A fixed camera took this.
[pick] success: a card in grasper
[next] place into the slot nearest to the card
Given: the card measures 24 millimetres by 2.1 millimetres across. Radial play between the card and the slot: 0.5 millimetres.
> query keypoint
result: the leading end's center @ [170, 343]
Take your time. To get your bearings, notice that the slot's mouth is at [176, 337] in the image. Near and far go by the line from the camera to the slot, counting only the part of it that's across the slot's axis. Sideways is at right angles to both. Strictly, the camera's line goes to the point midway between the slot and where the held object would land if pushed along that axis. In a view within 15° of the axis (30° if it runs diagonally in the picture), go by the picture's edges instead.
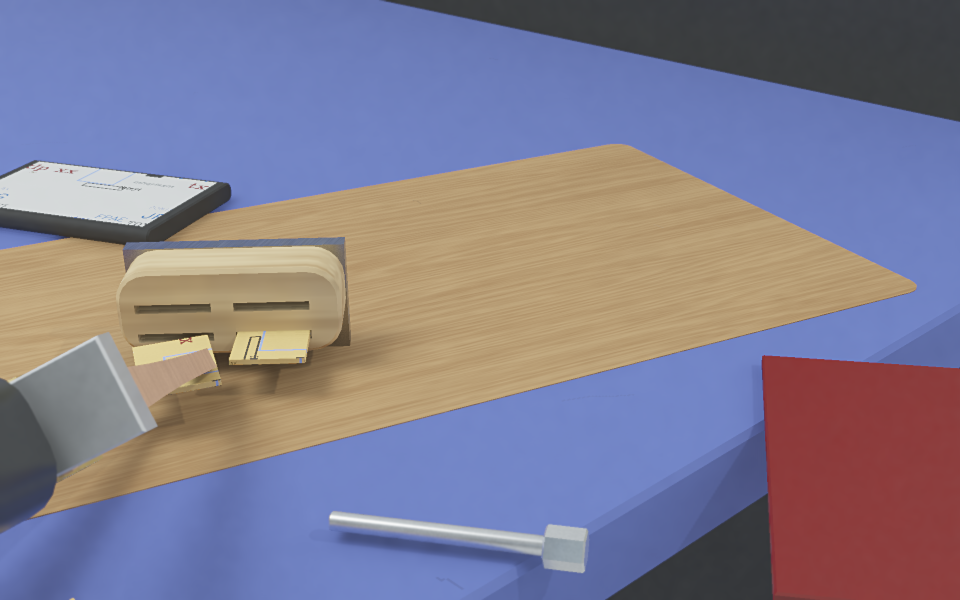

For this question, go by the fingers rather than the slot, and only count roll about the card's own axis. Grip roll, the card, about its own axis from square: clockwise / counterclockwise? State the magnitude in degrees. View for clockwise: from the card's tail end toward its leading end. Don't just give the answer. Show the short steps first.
Across its leading end, its midline runs from [132, 350] to [207, 337]
Square in the fingers, that would run from [140, 365] to [200, 322]
So it's rolled about 29° clockwise
So: Clockwise, 29°
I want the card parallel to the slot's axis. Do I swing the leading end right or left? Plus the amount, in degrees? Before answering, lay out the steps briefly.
Leading end at [170, 343]
30 mm back along its center line: [180, 386]
If it were straight, that would be at [151, 387]
The difference has a component of 26.3 px right
At about 3.37 px/mm, that's 26.3 / 3.37 = 7.8 mm
Its tail end leans asin(7.8 / 30) = 15° that way, so its leading end points left
So: Right, 15°
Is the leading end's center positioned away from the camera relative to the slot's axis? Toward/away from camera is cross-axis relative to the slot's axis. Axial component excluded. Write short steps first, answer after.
Leading end at [170, 343], slot at [176, 337]
Gap along the axis ≈ 10.6 mm
Pushed straight in, it lands at [176, 329]
Its miss has a component of 7.7 px toward the camera
Scale that way ≈ 2.68 px/mm
Offset = 7.7 / 2.68 = 2.9 mm
So: No
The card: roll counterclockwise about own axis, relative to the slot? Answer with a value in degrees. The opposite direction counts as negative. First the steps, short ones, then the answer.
Across its leading end, its midline runs from [132, 350] to [207, 337]
Matched to the slot, that would run from [132, 349] to [207, 338]
So it's rolled about 1° counterclockwise
So: +1
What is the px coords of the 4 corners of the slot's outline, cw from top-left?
[137, 334], [213, 332], [214, 340], [139, 342]
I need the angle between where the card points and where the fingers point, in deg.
34°
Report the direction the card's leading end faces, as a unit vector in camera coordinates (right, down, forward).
[-0.31, -0.41, 0.86]
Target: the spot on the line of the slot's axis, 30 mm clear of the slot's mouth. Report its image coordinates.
[158, 380]
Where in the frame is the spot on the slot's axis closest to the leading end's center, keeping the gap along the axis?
[170, 352]
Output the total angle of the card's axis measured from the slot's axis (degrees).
16°
